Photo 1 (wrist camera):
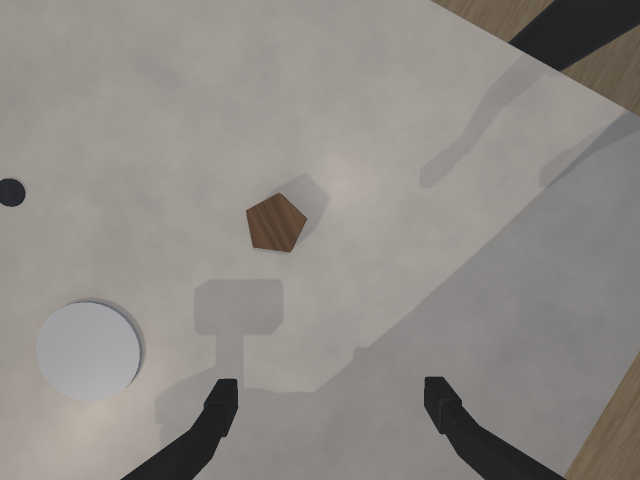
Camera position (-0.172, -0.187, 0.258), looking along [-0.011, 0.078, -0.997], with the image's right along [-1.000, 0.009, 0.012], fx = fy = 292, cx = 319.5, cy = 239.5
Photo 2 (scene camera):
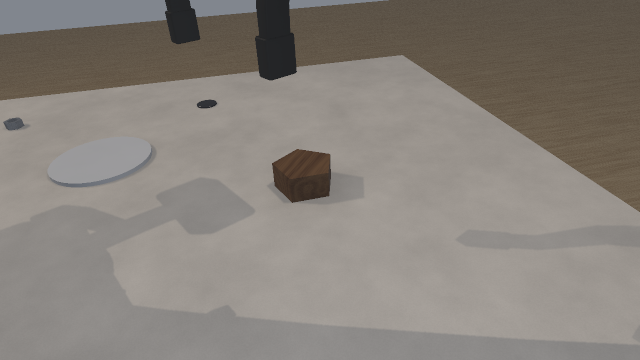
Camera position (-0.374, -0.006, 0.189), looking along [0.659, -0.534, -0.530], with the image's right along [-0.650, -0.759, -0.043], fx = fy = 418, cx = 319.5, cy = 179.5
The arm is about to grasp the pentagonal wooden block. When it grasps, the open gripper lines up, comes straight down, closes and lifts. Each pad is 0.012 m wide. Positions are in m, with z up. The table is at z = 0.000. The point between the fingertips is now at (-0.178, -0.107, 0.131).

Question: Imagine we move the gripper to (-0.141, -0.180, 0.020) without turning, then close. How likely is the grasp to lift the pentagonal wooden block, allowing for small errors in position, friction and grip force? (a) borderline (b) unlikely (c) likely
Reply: a

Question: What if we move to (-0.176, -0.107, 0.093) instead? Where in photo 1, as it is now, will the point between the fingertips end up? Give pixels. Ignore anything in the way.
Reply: (325, 353)

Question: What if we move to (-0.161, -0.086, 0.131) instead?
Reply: (295, 438)

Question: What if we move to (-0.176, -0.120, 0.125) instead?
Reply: (327, 358)

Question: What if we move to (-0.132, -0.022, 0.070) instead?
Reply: (260, 459)

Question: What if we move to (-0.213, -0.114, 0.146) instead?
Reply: (420, 397)

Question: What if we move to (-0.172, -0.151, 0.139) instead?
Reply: (319, 304)

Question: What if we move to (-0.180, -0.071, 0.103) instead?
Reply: (332, 425)

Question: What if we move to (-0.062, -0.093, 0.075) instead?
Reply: (147, 363)
